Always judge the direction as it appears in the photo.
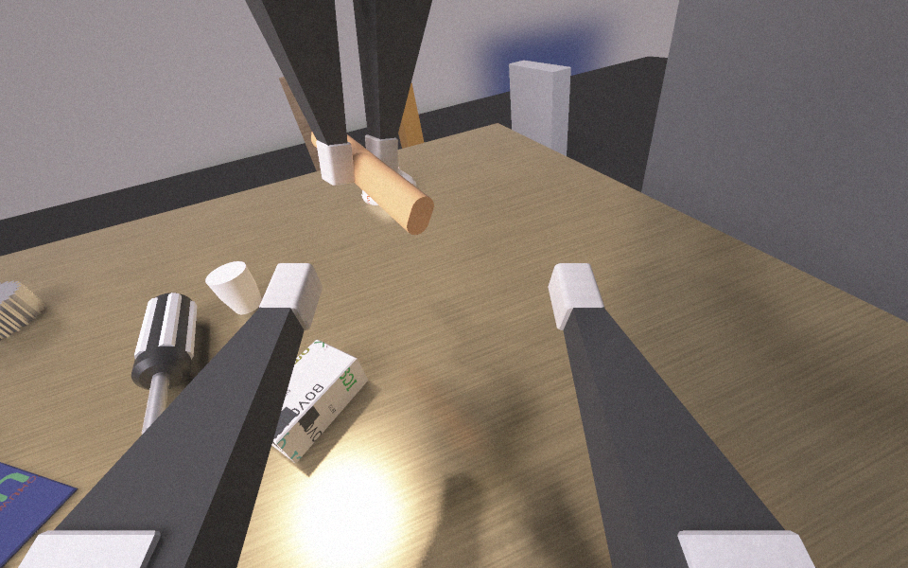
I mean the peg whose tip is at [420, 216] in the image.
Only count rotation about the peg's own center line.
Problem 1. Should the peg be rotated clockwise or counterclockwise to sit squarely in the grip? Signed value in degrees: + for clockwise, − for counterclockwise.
-15
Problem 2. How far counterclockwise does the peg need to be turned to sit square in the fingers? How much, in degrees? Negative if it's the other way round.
15
